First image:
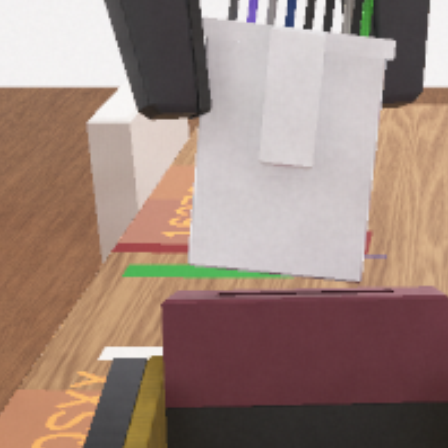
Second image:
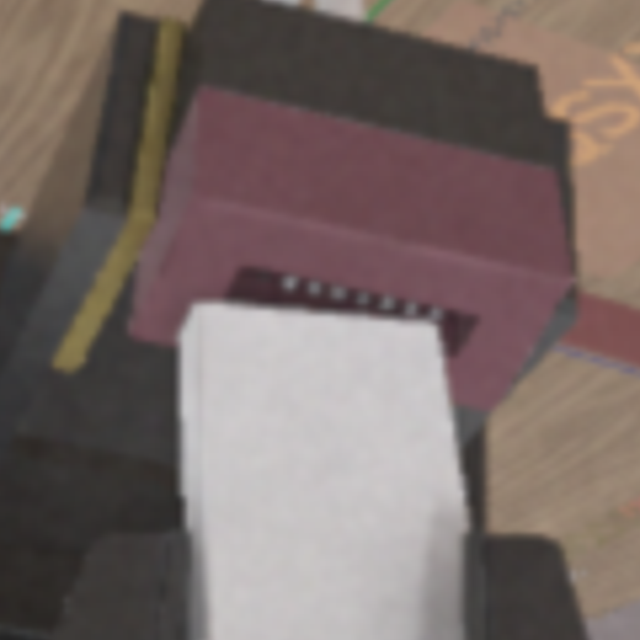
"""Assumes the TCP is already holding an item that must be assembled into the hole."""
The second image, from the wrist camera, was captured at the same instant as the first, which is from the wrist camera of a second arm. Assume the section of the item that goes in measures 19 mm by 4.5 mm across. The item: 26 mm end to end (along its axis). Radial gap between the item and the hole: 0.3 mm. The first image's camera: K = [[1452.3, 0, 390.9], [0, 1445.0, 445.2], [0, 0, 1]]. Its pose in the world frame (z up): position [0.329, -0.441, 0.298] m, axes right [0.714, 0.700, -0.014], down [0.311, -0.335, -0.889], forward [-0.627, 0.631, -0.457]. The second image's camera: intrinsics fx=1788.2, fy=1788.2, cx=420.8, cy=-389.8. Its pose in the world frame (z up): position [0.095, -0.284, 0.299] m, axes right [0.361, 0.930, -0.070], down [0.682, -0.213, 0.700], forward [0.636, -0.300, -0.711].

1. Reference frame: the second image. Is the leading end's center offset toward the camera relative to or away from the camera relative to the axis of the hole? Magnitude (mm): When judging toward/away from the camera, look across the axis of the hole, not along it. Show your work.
The second image: leading end at [309, 328], hole at [351, 312]
The first image: leading end at [274, 272], hole at [306, 292]
Let g be the gap along the axis, d the offset away from the second image's camera, and s the offset to the right in the second image
s ≈ -3.2 mm
In the second image it looks 1.0 mm out along the axis: 0.77 g + 0.64 d + 0.01 s = 1.0
In the first image it looks 2.3 mm out along the axis: 1.0 g - 0.06 d + 0.02 s = 2.3
Solving: g = 2.3 mm, d = -1.1 mm
Answer: Toward, 1.1 mm
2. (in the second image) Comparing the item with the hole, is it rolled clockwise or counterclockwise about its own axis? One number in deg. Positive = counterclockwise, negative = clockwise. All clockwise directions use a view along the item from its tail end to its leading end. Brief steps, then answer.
Across its leading end, its midline runs from [186, 318] to [427, 338]
Matched to the hole, that would run from [187, 316] to [426, 339]
So it's rolled about 1° counterclockwise
Answer: 1
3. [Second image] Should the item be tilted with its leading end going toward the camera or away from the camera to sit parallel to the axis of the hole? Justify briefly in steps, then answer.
If it were straight, the item would be seen about 50° from end-on
It's seen about 58° from end-on
Its tail end leans 58 - 50 = 8° away from the camera, so its leading end points toward the camera
Answer: Away
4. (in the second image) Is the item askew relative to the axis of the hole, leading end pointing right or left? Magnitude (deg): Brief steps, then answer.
Leading end at [309, 328]
20 mm back along its center line: [336, 602]
If it were straight, that would be at [309, 583]
The difference has a component of 26.6 px right
At about 15.29 px/mm, that's 26.6 / 15.29 = 1.7 mm
Its tail end leans asin(1.7 / 20) = 5° that way, so its leading end points left
Answer: Left, 5 degrees
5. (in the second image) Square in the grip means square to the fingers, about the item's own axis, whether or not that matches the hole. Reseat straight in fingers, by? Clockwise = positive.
-20°
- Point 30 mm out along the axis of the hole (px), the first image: [299, 13]
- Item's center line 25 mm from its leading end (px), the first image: [297, 39]
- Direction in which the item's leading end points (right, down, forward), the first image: [-0.12, 0.96, 0.25]
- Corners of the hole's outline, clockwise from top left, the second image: [239, 263], [481, 316], [458, 358], [219, 308]
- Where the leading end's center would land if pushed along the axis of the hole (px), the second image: [309, 303]
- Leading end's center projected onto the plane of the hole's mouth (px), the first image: [275, 293]
